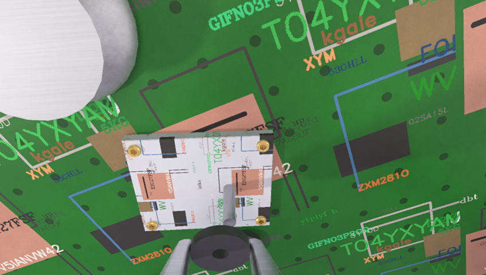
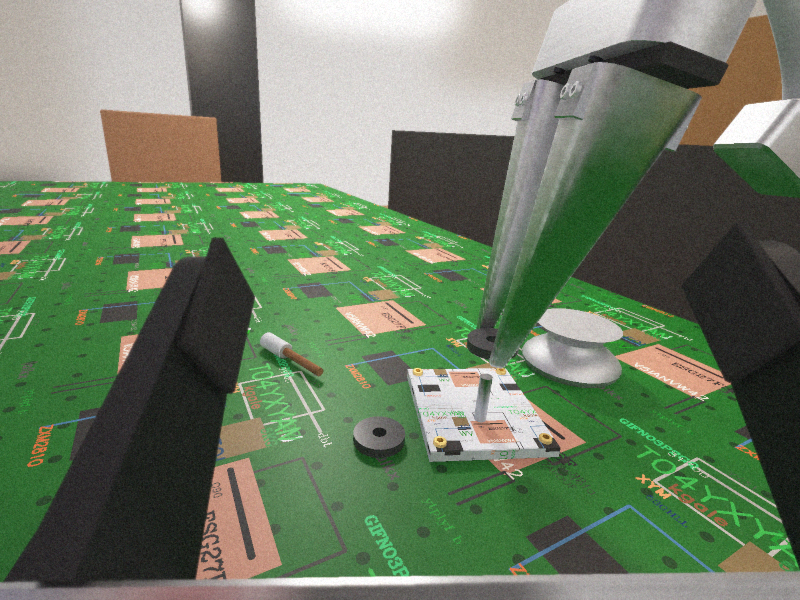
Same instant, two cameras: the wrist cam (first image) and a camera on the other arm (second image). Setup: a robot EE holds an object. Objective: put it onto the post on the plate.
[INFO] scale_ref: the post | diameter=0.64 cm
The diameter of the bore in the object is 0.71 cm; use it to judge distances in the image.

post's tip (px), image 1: (229, 223)
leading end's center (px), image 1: (220, 243)
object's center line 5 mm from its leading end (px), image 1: (220, 253)
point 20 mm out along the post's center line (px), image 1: (230, 258)
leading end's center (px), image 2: (492, 348)
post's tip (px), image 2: (486, 376)
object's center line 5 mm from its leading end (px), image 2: (493, 339)
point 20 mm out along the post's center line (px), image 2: (491, 340)
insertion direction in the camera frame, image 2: [-0.06, 0.93, 0.35]
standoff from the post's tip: 13.9 mm
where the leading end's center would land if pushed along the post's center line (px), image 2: (488, 372)
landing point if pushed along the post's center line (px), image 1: (220, 220)
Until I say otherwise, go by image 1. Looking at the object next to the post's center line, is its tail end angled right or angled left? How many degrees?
right, 1°
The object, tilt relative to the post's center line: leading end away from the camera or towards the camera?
towards
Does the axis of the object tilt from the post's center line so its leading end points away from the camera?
no
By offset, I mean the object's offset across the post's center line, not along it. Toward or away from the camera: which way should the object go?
Away from the camera
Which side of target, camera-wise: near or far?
Near.
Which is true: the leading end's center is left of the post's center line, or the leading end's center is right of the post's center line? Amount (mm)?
left, 4.2 mm
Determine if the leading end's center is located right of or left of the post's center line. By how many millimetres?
left, 4.2 mm
